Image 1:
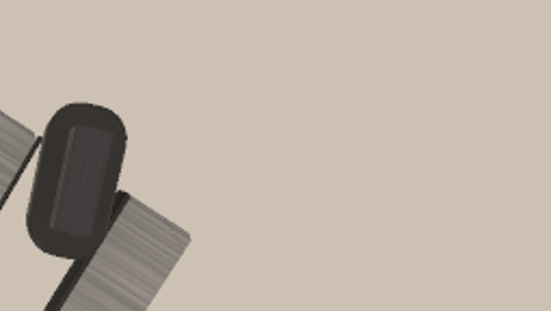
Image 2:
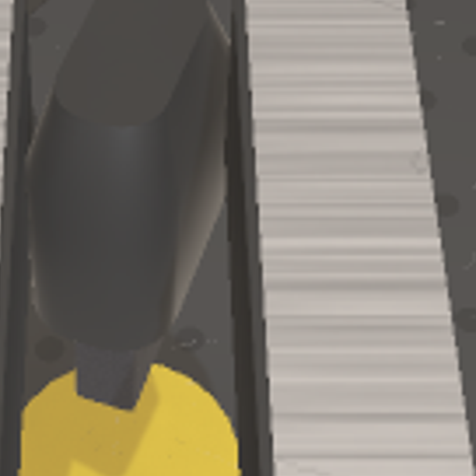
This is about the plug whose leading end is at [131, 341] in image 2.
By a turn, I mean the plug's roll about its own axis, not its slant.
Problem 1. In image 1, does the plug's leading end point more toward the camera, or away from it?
toward
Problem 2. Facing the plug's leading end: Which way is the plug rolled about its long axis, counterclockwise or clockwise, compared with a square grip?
counterclockwise
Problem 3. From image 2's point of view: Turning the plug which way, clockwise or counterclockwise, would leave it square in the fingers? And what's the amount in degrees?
counterclockwise, 19 degrees
